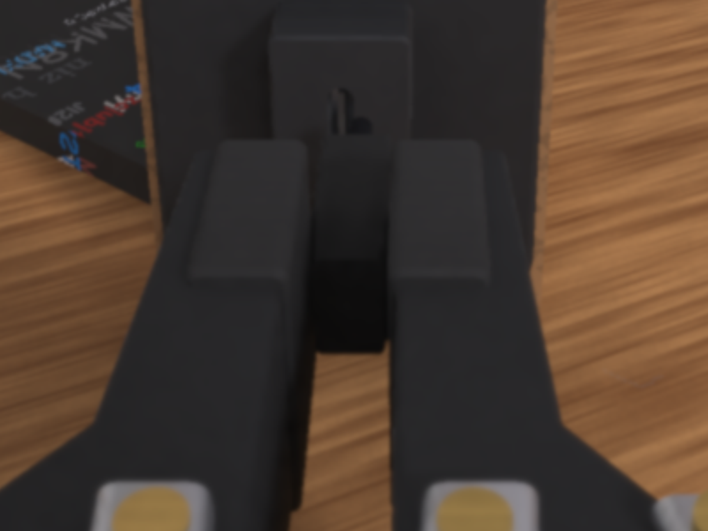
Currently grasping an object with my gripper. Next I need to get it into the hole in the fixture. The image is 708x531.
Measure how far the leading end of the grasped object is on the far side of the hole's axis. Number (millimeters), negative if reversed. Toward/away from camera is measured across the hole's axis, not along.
-1.2
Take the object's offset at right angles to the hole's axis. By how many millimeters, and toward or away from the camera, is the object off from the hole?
1.2 mm toward the camera.
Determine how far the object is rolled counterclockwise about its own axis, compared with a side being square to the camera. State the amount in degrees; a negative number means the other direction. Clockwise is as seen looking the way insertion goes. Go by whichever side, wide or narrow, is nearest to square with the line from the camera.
5
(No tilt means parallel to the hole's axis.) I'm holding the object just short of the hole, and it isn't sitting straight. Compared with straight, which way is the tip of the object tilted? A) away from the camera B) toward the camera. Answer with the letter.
A
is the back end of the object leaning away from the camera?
no
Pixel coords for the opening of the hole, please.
(341, 121)
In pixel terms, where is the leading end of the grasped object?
(361, 149)
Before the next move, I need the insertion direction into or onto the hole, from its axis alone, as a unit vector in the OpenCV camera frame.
[0.00, -0.41, 0.91]
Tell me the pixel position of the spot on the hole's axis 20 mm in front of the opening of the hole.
(330, 224)
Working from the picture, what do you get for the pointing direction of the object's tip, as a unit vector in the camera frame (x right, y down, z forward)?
[0.00, -0.38, 0.93]
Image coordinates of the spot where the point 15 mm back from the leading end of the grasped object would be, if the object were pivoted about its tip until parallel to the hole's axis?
(355, 230)
